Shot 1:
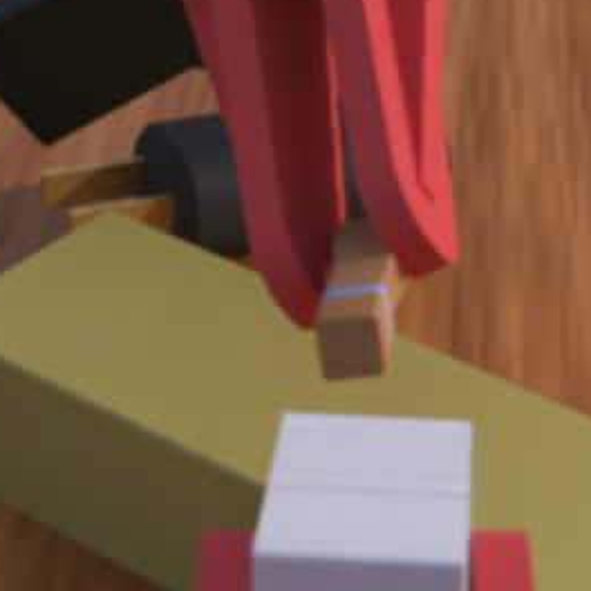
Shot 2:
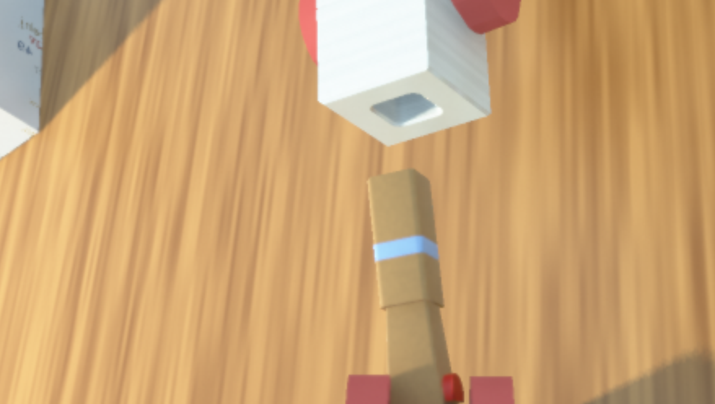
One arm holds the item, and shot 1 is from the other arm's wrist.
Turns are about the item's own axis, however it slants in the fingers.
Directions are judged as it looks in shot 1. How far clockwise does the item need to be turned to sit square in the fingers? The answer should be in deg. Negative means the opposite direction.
-20
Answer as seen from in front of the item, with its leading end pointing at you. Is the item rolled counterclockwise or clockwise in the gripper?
Clockwise
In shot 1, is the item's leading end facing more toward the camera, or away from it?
Toward
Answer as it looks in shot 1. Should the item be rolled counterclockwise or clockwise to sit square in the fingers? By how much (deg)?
Counterclockwise, 20°
